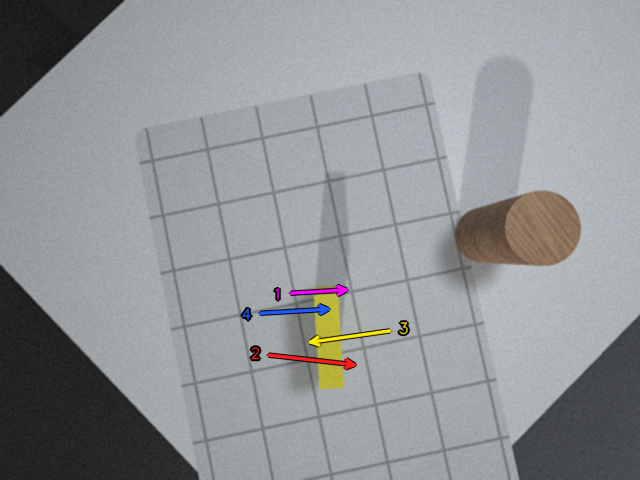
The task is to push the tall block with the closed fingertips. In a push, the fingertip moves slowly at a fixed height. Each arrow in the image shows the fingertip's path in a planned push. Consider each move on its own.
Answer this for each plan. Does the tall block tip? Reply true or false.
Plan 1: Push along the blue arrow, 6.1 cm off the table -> true
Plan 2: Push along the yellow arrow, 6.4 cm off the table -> true
